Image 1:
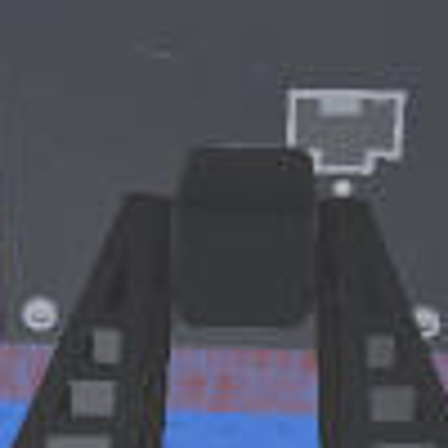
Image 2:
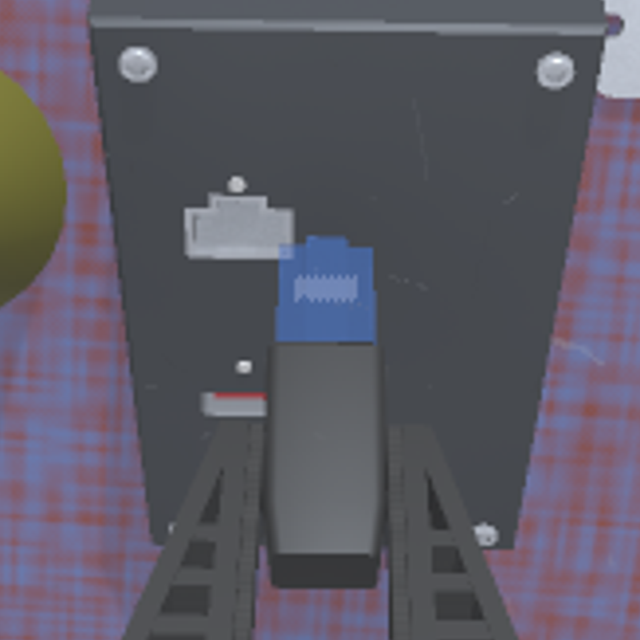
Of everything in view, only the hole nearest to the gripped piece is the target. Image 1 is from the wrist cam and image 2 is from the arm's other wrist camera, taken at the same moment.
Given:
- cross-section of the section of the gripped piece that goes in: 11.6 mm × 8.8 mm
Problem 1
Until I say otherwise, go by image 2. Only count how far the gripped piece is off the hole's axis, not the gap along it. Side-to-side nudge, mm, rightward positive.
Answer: -11.2 mm
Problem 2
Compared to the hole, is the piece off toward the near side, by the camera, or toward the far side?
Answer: Toward the near side, 3.4 mm.
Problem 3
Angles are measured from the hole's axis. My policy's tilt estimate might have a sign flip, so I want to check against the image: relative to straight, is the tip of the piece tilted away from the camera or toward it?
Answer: The tip is tilted toward the camera.
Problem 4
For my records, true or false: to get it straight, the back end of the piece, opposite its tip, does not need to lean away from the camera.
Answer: True
